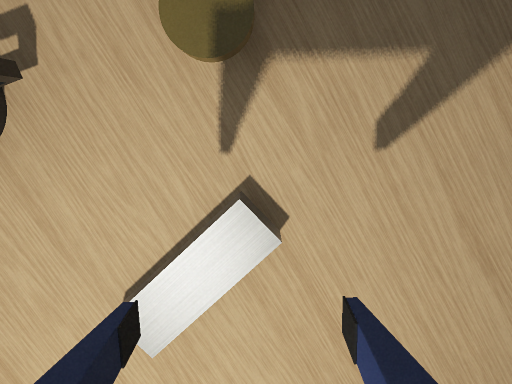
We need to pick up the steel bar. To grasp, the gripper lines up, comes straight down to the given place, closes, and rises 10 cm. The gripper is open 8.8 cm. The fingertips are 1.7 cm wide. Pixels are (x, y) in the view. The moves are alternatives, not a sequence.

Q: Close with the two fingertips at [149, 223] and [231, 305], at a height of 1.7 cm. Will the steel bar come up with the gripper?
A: Yes.

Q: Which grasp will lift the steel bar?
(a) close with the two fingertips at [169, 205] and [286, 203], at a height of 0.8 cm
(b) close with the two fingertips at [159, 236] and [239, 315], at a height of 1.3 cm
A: (b)

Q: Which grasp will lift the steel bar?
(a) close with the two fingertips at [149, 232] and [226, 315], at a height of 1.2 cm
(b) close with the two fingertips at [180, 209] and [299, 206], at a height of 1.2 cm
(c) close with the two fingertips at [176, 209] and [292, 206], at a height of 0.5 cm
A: (a)

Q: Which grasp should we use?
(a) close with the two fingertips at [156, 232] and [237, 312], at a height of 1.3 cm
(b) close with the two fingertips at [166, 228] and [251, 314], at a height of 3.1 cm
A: (a)
